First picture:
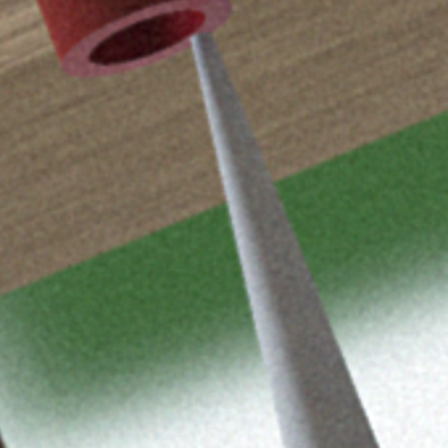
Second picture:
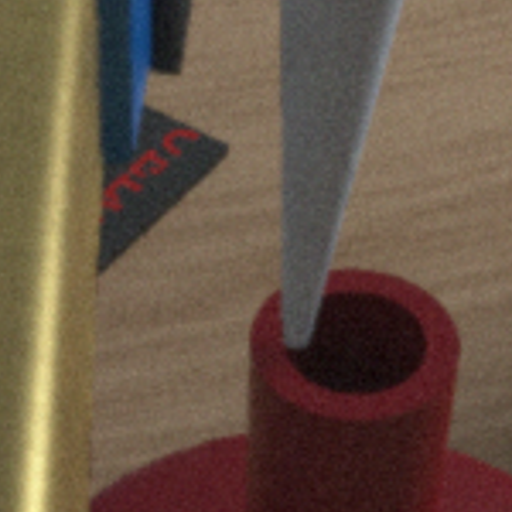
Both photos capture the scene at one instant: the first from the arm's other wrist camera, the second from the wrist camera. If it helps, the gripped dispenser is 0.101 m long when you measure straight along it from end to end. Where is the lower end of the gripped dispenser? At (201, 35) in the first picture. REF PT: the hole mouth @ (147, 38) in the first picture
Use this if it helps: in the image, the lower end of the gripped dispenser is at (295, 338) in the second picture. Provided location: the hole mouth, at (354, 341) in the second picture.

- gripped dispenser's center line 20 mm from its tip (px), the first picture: (269, 252)
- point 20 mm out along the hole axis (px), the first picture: (226, 253)
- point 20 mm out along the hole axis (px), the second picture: (369, 162)
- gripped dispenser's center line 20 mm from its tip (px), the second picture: (319, 159)
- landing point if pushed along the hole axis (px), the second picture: (294, 348)
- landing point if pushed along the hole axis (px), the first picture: (196, 22)
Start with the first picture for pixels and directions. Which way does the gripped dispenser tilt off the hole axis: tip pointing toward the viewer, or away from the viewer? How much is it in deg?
1° away
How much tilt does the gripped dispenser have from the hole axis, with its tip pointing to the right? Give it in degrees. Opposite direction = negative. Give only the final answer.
3
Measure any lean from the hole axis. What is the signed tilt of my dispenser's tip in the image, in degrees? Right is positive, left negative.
3°
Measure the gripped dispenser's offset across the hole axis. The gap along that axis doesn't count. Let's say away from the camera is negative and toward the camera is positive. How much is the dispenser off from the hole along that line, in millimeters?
-1 mm
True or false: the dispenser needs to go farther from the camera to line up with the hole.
False
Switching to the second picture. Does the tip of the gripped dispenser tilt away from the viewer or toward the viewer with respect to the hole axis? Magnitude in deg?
0°
